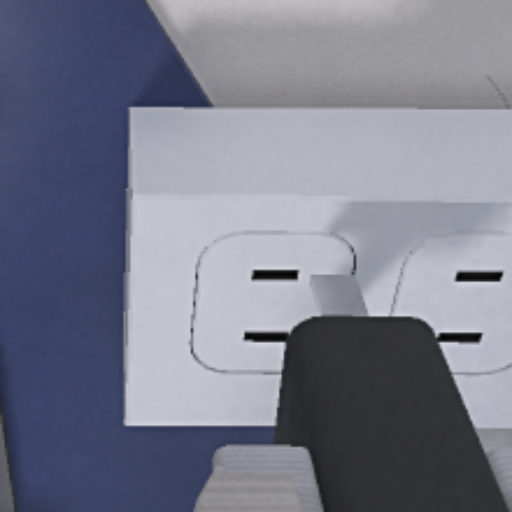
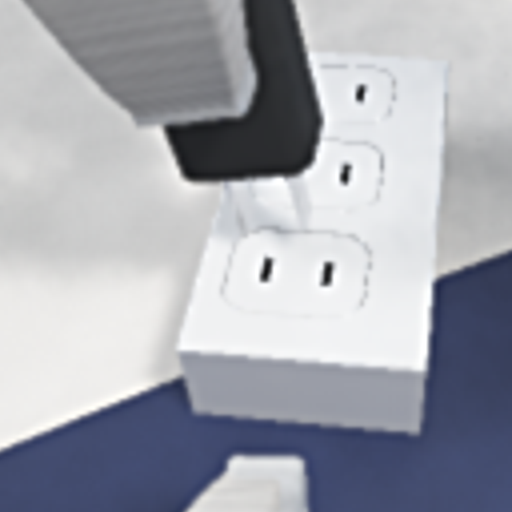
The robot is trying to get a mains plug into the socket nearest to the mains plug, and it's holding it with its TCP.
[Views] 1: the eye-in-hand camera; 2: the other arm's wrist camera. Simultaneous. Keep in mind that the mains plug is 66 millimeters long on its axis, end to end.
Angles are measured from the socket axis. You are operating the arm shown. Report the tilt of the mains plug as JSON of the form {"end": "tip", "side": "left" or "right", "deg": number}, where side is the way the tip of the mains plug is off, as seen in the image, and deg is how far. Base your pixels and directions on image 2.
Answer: {"end": "tip", "side": "right", "deg": 9}
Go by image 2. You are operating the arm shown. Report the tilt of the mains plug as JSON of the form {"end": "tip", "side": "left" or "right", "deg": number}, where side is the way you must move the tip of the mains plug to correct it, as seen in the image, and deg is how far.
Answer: {"end": "tip", "side": "left", "deg": 9}
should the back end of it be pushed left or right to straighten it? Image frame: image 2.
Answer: right
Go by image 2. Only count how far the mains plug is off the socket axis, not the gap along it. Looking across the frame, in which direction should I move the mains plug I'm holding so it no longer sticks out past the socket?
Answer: To the right.
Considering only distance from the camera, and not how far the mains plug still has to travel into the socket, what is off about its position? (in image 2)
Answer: It is too far from the camera
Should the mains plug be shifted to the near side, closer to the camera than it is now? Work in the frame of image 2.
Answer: Yes
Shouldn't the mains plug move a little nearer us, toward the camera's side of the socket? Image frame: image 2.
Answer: Yes
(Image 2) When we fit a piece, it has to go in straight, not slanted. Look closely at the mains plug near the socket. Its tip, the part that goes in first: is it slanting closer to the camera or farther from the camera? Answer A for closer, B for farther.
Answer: A
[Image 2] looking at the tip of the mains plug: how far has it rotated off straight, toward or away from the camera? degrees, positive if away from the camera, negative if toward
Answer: -2°
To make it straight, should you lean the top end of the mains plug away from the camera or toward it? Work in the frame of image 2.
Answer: toward
